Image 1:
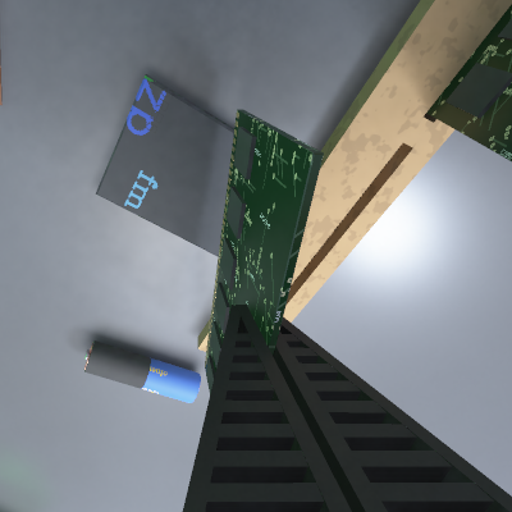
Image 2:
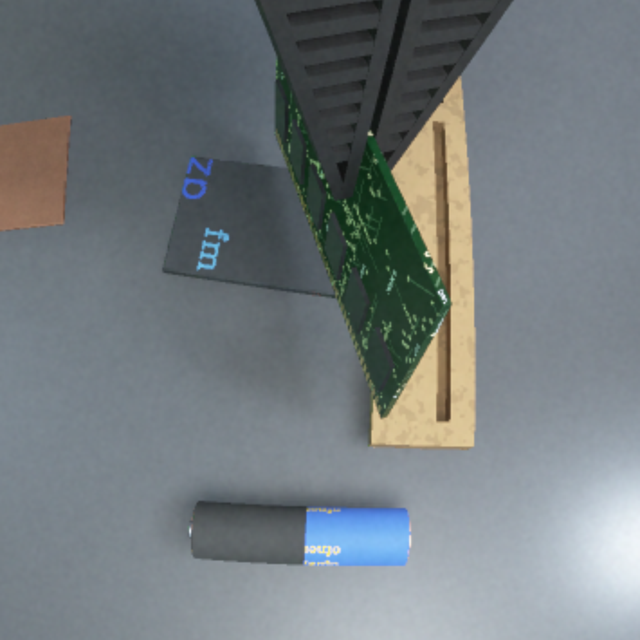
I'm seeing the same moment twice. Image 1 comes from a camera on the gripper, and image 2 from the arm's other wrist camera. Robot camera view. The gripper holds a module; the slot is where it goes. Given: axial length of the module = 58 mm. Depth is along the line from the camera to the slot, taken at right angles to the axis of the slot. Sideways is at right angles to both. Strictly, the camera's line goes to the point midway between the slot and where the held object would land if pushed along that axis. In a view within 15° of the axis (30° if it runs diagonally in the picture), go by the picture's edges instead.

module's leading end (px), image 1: (219, 261)
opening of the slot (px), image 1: (308, 270)
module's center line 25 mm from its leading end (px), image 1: (234, 299)
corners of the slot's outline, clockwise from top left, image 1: (402, 143), (412, 148), (246, 354), (239, 351)
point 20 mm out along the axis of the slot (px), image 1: (322, 304)
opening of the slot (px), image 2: (443, 258)
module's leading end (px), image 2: (325, 260)
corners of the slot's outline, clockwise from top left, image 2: (432, 121), (444, 122), (450, 421), (436, 420)
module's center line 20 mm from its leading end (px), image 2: (332, 215)
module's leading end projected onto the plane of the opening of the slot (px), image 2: (324, 271)
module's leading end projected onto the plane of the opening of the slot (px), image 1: (218, 249)
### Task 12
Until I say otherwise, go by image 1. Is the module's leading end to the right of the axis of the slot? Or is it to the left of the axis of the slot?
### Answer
left
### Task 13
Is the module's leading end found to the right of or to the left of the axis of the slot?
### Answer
left
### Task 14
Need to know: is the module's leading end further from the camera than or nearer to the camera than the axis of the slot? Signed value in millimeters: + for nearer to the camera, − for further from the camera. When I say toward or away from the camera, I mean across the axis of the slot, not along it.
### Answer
18.2
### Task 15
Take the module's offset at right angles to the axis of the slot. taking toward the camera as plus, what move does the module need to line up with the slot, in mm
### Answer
-18.2 mm
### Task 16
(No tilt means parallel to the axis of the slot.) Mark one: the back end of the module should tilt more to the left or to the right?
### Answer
left
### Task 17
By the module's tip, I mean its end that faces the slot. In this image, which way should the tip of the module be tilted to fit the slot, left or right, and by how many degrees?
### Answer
Right, 7 degrees
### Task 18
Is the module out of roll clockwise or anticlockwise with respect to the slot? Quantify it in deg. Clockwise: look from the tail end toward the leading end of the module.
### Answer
anticlockwise, 21°
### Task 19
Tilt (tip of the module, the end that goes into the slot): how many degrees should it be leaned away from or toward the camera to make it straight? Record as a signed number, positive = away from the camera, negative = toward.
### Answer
-4°
